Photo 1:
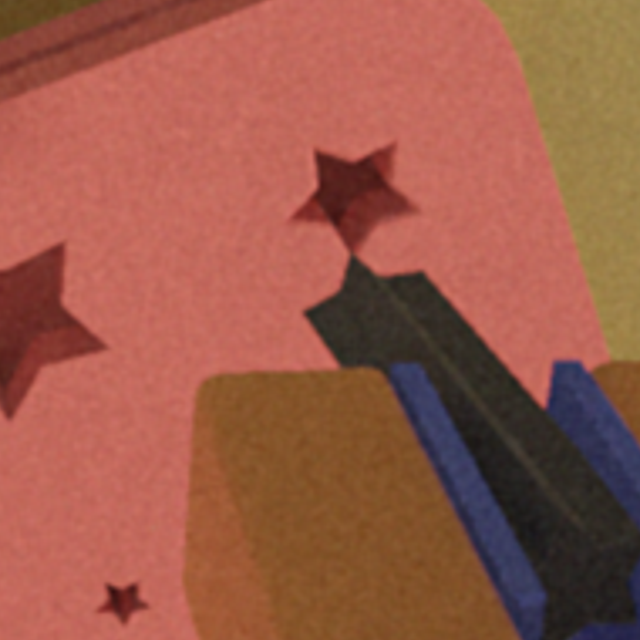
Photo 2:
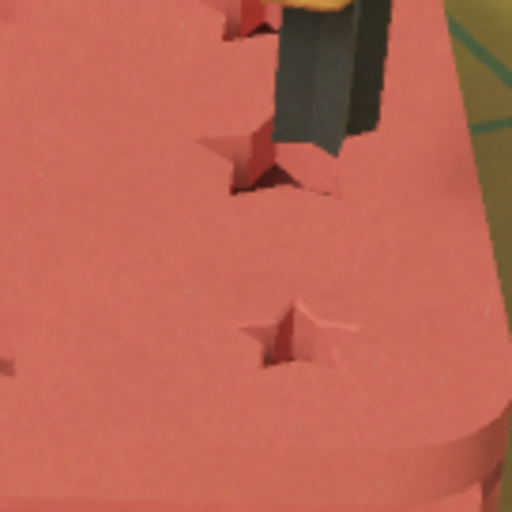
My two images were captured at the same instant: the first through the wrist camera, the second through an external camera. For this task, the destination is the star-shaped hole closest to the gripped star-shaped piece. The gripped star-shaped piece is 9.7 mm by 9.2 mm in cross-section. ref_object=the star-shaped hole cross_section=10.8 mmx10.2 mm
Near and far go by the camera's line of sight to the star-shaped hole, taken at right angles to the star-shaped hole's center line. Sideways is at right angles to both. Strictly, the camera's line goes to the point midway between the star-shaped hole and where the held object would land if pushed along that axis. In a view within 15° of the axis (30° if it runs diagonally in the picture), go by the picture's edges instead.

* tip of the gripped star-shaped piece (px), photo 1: (365, 307)
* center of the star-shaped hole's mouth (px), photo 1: (352, 197)
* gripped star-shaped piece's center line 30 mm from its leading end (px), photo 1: (517, 503)
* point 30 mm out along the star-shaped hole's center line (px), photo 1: (451, 360)
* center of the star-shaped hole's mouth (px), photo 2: (298, 337)
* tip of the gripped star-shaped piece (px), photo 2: (319, 127)
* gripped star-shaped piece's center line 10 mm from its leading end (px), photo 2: (329, 29)
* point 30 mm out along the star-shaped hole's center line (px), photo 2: (323, 41)
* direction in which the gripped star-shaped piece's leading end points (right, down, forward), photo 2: [-0.07, 0.78, 0.62]
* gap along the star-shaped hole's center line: 20 mm
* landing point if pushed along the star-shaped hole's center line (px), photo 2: (303, 314)
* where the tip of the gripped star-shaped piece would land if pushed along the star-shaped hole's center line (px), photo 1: (310, 205)
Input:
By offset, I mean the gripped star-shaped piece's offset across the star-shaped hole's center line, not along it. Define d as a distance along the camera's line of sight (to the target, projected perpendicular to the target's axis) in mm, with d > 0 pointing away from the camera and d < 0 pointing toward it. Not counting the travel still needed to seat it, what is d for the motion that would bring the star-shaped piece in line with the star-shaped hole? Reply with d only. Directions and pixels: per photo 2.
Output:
-4
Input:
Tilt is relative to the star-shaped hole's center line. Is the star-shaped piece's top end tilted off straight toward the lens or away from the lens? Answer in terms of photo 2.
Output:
Toward the lens, 4.4 degrees.
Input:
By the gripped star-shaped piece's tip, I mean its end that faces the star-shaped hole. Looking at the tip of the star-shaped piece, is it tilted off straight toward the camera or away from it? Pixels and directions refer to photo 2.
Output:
Away
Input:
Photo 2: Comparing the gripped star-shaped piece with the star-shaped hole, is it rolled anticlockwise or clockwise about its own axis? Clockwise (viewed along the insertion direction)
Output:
clockwise
